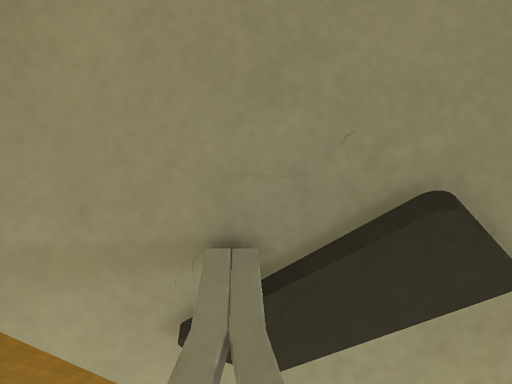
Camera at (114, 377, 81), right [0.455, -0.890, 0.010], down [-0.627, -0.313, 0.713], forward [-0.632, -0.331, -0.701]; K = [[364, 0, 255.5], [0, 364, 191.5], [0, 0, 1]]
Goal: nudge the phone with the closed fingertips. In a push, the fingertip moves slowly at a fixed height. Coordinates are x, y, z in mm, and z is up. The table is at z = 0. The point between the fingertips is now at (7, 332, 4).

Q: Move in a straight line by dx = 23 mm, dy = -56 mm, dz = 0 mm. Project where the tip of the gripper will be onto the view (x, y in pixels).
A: (389, 268)

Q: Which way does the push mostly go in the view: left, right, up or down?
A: right

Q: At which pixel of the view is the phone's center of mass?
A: (328, 309)

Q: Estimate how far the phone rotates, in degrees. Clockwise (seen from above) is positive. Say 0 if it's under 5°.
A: 25

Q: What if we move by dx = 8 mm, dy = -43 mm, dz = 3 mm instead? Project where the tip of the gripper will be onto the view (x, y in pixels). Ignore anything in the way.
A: (340, 286)

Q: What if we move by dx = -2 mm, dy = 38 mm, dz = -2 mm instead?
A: (130, 231)

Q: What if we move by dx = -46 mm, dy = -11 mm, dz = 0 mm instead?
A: (213, 317)

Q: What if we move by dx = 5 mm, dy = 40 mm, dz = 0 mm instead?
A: (128, 223)
